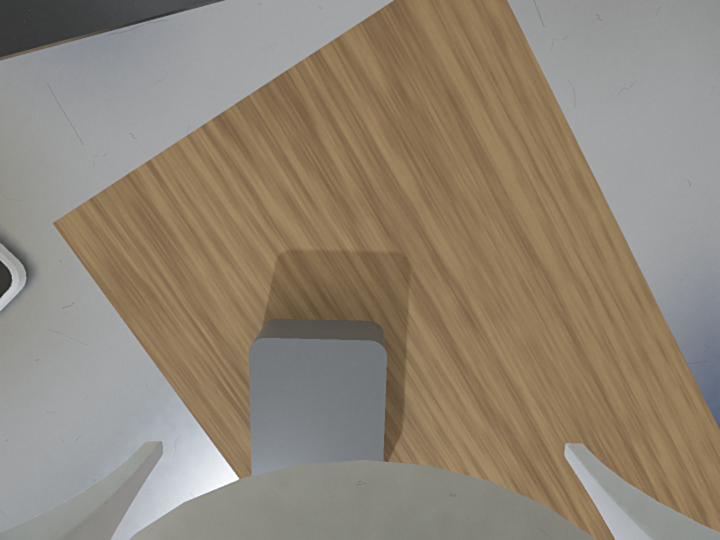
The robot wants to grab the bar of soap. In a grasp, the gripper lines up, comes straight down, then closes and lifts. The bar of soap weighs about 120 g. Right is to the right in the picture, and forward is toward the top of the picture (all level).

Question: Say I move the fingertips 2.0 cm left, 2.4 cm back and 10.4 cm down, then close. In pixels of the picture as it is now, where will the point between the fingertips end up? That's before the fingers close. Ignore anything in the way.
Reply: (321, 369)

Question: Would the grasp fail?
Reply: No

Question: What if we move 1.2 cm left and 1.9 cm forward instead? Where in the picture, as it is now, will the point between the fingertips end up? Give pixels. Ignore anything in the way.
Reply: (312, 378)

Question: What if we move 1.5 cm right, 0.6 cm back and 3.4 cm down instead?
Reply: (411, 404)
